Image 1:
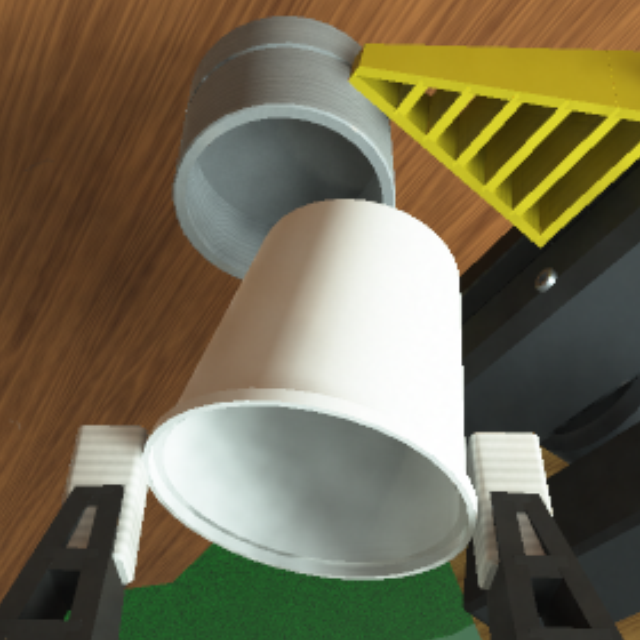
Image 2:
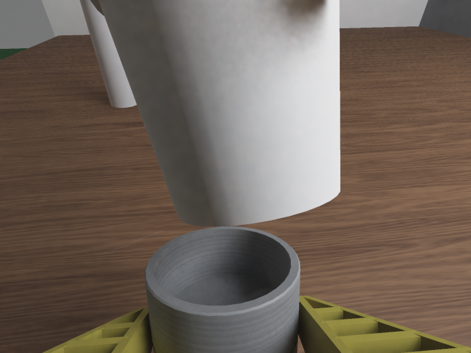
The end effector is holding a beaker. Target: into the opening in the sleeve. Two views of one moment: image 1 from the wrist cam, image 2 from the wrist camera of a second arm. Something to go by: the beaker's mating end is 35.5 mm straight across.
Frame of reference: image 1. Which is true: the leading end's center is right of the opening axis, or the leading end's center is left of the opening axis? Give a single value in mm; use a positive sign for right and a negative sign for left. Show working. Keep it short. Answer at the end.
Leading end at (358, 279), opening at (284, 206)
Gap along the axis ≈ 21.3 mm
Pushed straight in, it lands at (355, 203)
Its miss has a component of 71.3 px right
Scale that way ≈ 5.22 px/mm
Offset = 71.3 / 5.22 = 13.7 mm
Final answer: 13.7

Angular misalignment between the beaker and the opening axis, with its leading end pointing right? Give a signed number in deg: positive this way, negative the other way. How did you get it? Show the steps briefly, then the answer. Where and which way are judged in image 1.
Leading end at (358, 279)
30 mm back along its center line: (326, 415)
If it were straight, that would be at (362, 411)
The difference has a component of 35.4 px left
At about 6.43 px/mm, that's 35.4 / 6.43 = 5.5 mm
Its back end leans asin(5.5 / 30) = 11° that way, so its leading end points right
Final answer: 11

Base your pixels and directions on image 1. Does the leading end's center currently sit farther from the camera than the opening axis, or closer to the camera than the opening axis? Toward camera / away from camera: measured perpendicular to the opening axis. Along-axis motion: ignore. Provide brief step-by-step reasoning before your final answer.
Image 1: leading end at (358, 279), opening at (284, 206)
Image 2: leading end at (256, 197), opening at (223, 257)
Let g be the gap along the axis, d the offset away from image 1's camera, and s the offset to the right in image 1
s ≈ 13.7 mm
In image 1 it looks 11.5 mm out along the axis: 0.61 g + 0.79 d - 0.05 s = 11.5
In image 2 it looks 12.5 mm out along the axis: 0.86 g - 0.28 d - 0.44 s = 12.5
Solving: g = 21.2 mm, d = -1.0 mm
Final answer: closer

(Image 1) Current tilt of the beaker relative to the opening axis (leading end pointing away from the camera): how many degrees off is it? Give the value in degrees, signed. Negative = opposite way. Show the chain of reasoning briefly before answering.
If it were straight, the beaker would be seen about 42° from end-on
It's seen about 46° from end-on
Its back end leans 46 - 42 = 4° farther from the camera, so its leading end points closer to the camera
Final answer: -4
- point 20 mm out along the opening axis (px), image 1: (280, 277)
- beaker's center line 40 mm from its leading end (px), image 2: (222, 10)
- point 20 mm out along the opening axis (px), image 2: (220, 190)
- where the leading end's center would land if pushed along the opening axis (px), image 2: (257, 280)

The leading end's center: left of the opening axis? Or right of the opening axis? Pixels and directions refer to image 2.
right

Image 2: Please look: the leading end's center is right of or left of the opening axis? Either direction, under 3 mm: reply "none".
right
